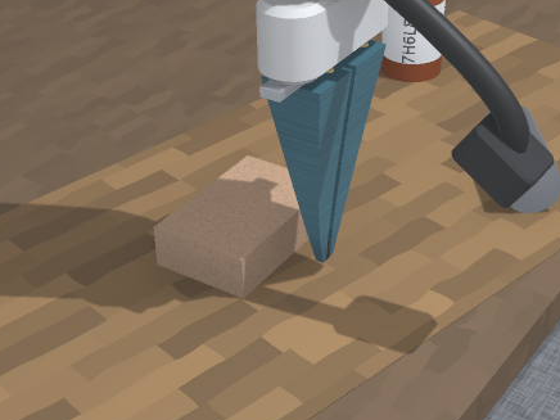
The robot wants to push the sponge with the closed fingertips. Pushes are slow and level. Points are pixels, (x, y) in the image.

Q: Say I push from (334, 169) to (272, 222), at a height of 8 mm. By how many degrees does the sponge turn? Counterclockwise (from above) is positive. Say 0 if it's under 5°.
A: -6
